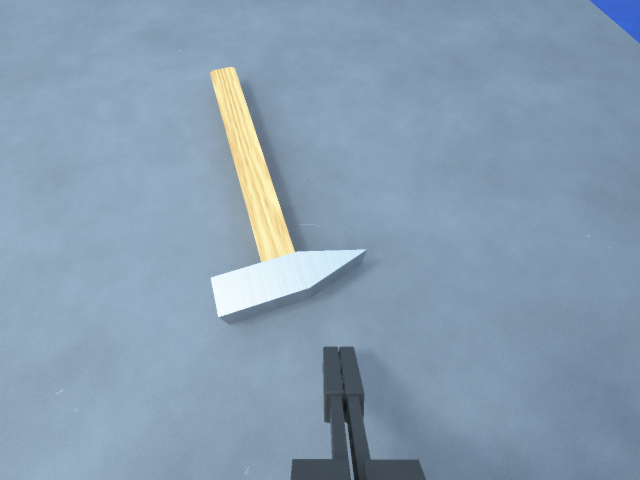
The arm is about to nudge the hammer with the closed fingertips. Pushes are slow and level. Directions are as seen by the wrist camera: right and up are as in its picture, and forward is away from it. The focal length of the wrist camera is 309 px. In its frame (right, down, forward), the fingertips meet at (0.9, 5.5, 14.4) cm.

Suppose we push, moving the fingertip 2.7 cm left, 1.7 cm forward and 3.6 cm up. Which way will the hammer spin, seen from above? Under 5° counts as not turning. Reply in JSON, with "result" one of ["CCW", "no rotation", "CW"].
{"result": "no rotation"}

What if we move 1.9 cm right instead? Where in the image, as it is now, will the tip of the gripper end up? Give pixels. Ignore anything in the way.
(378, 358)

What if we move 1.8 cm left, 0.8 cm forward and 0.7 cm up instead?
(300, 337)
